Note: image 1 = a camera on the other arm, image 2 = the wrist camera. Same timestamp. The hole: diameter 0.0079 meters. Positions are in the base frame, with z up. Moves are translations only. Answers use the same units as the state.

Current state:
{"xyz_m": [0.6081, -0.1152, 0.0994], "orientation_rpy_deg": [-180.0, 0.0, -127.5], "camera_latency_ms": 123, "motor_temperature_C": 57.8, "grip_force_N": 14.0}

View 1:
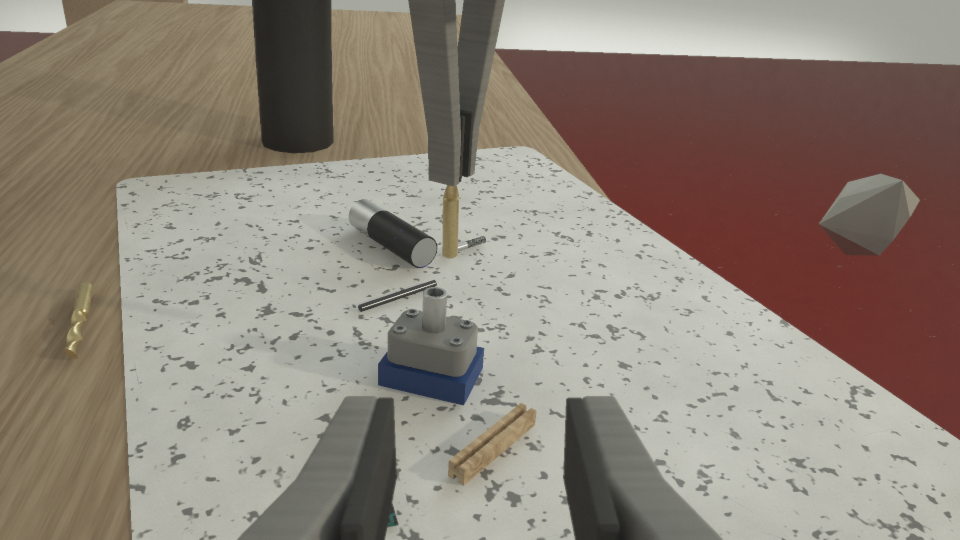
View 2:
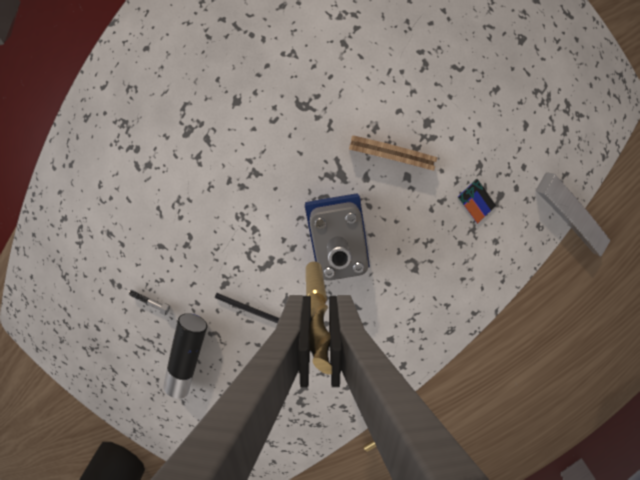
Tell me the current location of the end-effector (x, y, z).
[0.6081, -0.1152, 0.0994]
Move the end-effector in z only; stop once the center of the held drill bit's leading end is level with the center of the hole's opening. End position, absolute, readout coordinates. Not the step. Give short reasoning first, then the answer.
Now at [0.6081, -0.1152, 0.0994]
Move by [0.0000, 0.0000, -0.0139]
x: 0.6081 + 0.0000 = 0.6081
y: -0.1152 + 0.0000 = -0.1152
z: 0.0994 - 0.0139 = 0.0855
Final answer: [0.6081, -0.1152, 0.0855]
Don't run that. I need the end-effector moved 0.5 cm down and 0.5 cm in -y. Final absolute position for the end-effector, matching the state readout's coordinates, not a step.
[0.6081, -0.1202, 0.0944]
